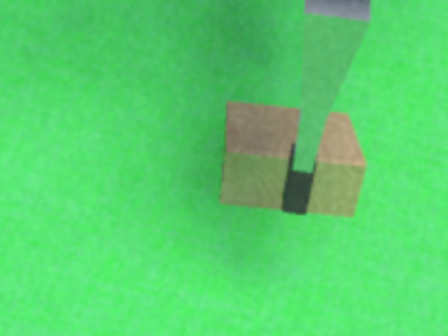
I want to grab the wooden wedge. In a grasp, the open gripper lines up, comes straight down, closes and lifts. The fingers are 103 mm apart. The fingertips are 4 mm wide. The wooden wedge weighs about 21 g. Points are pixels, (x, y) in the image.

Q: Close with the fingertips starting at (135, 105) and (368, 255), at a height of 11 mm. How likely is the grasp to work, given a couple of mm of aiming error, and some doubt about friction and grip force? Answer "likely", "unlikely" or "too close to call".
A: unlikely
